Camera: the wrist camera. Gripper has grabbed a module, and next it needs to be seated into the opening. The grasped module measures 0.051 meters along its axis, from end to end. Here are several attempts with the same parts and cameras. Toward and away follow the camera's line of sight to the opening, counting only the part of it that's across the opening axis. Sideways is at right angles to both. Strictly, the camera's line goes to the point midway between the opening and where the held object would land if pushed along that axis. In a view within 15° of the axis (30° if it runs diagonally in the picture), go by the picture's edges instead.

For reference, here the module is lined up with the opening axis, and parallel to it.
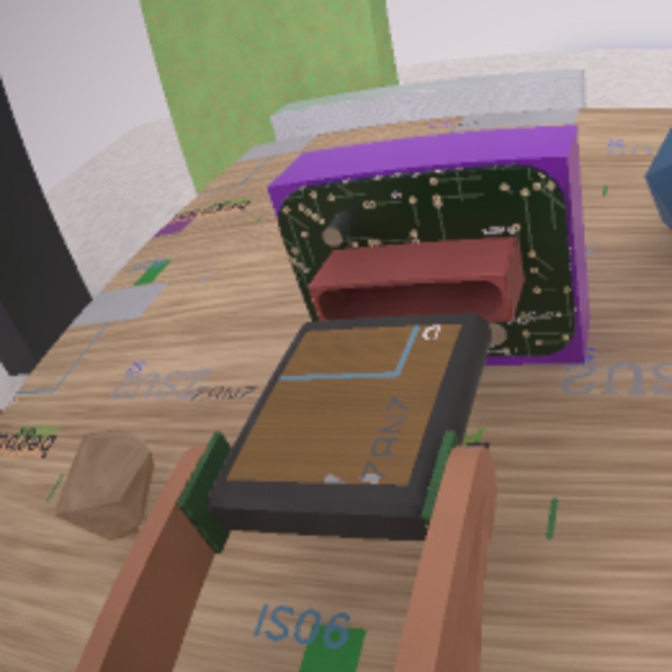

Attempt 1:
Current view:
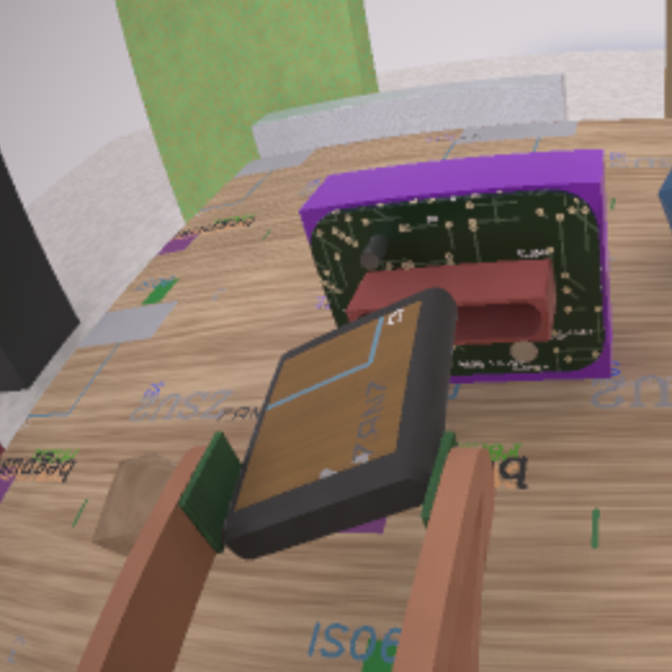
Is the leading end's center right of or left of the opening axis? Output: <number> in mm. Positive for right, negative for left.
-16.6

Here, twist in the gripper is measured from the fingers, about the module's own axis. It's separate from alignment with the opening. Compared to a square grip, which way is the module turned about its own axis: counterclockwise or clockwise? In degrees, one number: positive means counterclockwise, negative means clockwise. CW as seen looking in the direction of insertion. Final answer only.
16

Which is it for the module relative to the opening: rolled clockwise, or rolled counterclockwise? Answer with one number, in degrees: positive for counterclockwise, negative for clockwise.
16

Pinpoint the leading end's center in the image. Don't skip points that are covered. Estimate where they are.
x=364, y=333

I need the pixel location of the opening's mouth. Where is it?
x=446, y=324

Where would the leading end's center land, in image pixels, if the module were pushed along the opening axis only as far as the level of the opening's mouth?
x=379, y=300

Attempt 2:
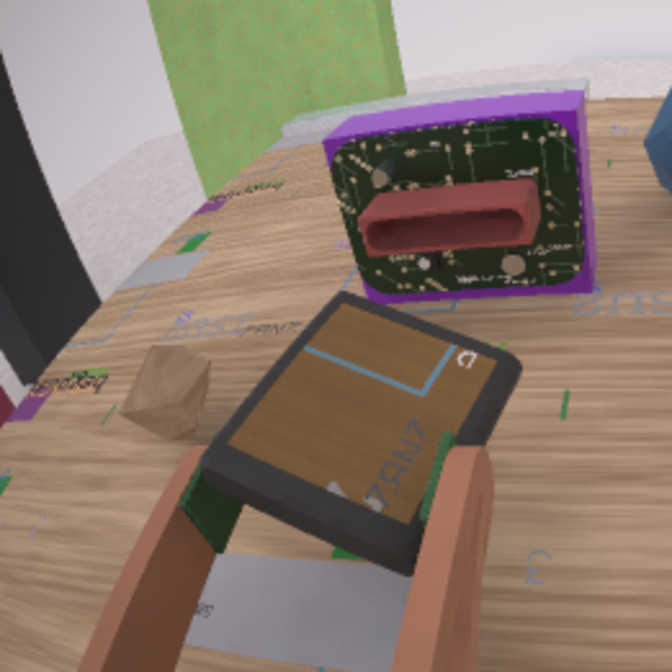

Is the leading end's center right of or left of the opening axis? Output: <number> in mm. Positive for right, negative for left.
7.6

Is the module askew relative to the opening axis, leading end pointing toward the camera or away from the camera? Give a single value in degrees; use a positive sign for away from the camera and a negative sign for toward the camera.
-6

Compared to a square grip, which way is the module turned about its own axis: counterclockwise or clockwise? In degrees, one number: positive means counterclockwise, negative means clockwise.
-19

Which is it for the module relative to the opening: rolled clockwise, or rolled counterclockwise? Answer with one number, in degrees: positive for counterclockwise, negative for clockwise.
-20

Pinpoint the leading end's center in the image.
x=426, y=333

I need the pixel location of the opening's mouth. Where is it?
x=442, y=230

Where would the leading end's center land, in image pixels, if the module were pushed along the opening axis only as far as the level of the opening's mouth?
x=474, y=228

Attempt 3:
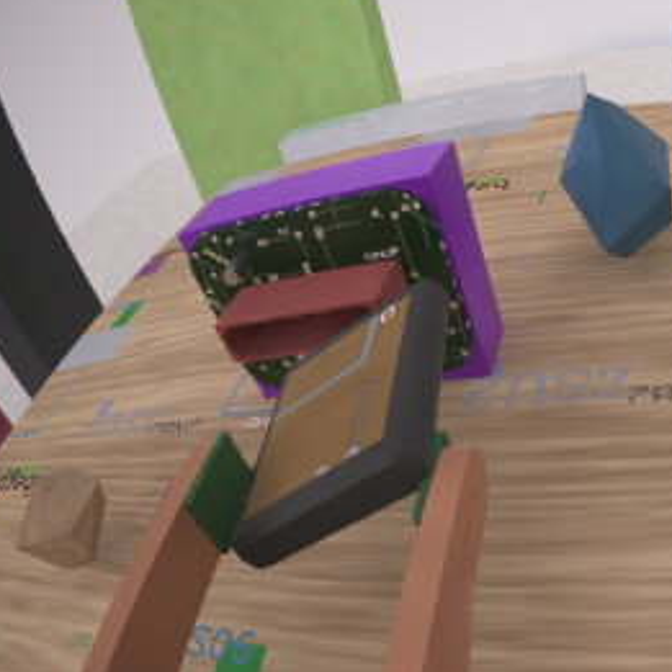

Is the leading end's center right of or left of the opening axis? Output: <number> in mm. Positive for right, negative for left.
13.9

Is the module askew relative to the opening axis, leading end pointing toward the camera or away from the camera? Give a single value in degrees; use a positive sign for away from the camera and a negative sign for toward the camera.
8

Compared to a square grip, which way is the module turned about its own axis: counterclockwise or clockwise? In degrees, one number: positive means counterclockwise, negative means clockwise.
25

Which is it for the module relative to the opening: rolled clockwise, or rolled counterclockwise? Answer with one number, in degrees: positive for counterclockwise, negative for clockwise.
20

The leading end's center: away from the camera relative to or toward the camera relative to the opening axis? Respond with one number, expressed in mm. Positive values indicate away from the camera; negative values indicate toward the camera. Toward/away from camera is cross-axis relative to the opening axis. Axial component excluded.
-15.7

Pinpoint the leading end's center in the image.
x=364, y=336

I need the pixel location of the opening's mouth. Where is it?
x=297, y=333

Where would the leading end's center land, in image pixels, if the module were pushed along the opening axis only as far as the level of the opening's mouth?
x=372, y=320

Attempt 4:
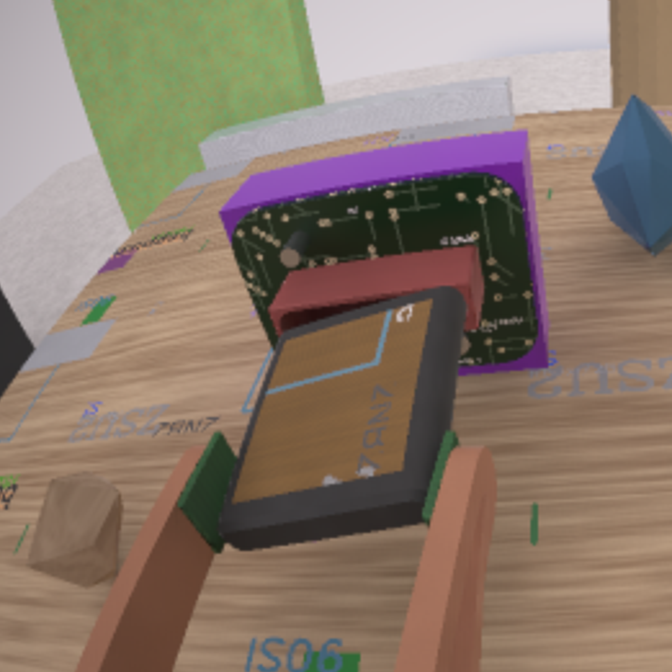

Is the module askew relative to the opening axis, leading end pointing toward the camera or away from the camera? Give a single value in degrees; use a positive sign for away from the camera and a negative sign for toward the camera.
-5

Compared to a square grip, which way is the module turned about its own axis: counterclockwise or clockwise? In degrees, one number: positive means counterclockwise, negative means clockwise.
9

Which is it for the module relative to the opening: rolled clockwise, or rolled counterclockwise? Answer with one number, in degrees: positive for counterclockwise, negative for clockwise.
10

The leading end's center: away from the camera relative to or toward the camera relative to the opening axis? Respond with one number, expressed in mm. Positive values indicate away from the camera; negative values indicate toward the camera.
-4.1

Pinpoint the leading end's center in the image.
x=369, y=320

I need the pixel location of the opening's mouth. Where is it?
x=369, y=318

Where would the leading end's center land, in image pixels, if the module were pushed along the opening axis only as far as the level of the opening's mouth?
x=374, y=305

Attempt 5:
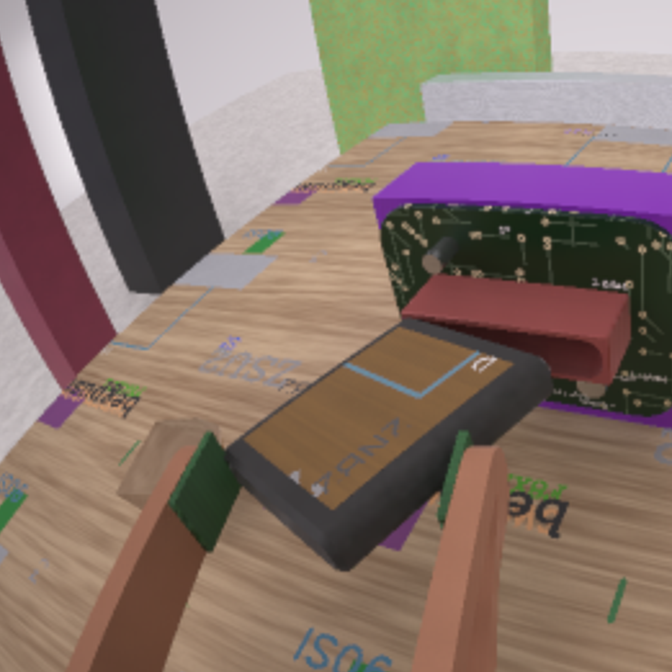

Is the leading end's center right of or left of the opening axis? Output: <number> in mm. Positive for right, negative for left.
-4.2

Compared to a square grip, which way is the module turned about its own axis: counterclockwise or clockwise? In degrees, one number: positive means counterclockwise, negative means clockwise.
8

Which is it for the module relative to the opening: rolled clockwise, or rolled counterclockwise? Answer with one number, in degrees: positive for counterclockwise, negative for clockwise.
8

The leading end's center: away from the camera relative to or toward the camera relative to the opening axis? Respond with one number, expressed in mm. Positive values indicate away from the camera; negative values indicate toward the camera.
-3.0

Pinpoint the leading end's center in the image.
x=475, y=350

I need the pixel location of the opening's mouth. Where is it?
x=500, y=347

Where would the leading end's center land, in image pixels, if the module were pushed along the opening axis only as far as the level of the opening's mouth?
x=490, y=328
